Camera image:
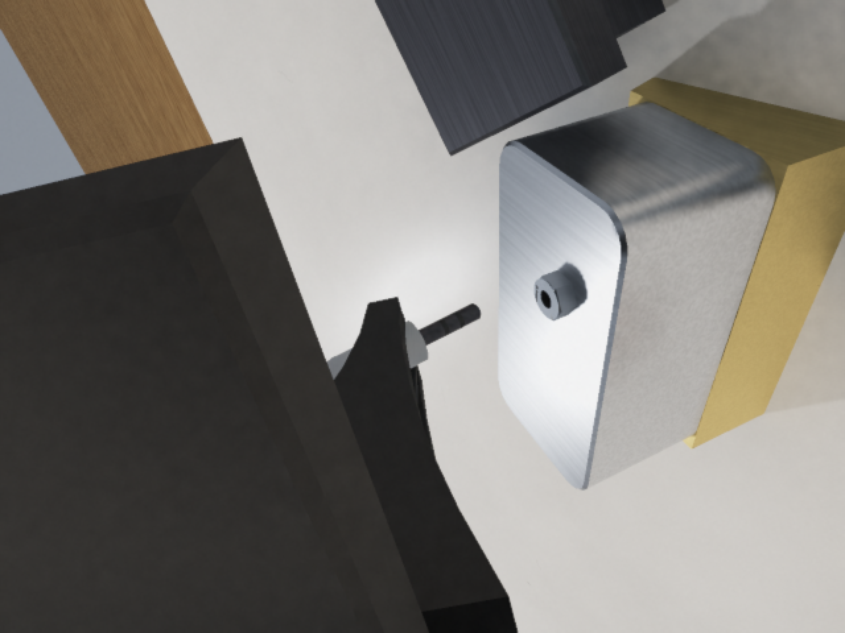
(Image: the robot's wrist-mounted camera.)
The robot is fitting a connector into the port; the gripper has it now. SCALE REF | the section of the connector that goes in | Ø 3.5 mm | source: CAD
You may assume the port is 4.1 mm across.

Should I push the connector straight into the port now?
Not yet. Swing the connector's back end 5° toward the top of the picture, pivoting on its tip. Shift the connector 2.9 mm toward the bottom of the picture. Then push it straight in.

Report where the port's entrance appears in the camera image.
[546, 299]

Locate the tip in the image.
[477, 310]

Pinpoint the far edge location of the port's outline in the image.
[541, 300]

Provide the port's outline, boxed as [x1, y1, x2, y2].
[540, 290, 551, 308]

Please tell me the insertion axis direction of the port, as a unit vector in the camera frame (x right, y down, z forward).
[0.89, -0.34, 0.30]

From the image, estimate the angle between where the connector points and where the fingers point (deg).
63°

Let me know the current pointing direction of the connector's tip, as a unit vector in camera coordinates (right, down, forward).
[0.85, -0.42, 0.31]

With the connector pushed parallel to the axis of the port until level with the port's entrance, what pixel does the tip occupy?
[541, 286]

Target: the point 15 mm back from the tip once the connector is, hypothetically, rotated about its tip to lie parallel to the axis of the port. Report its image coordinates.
[409, 336]

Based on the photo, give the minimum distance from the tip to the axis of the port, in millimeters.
3.0 mm
